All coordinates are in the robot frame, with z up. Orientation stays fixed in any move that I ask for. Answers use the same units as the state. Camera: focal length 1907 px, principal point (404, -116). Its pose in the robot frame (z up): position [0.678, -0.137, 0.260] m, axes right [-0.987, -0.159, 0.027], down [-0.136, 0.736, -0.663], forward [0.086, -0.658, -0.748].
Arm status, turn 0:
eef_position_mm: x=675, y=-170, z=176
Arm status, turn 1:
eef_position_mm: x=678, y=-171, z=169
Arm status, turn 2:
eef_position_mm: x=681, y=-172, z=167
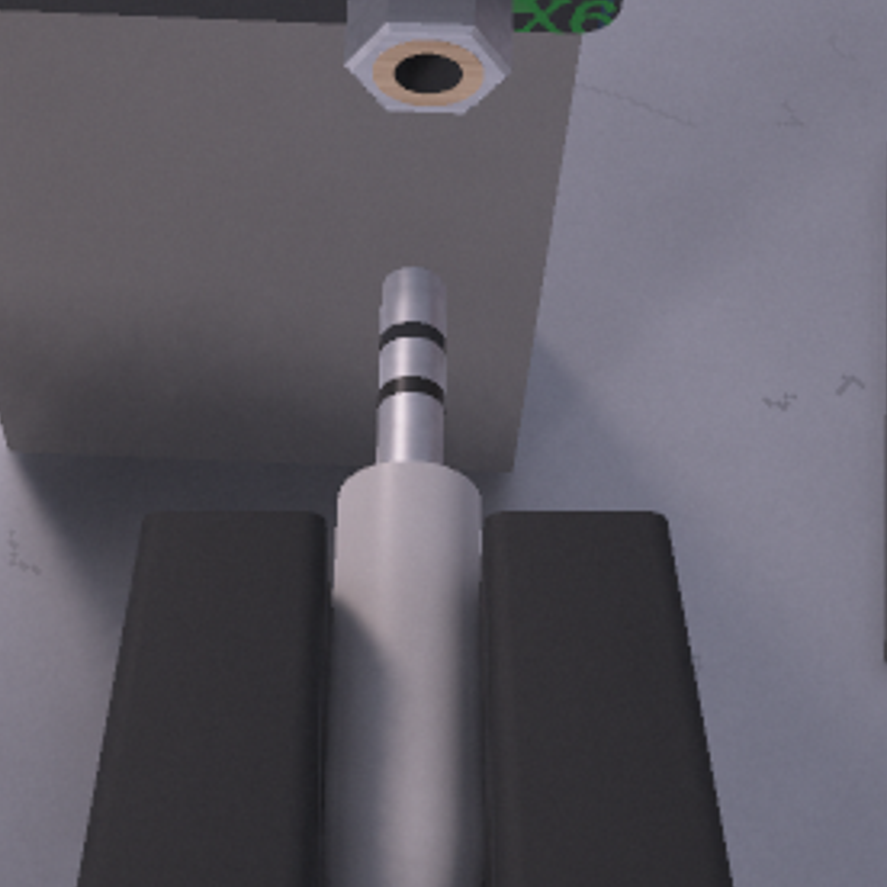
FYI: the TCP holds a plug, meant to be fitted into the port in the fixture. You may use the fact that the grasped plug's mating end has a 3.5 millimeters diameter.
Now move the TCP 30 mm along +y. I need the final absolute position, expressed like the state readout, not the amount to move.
x=681, y=-142, z=167
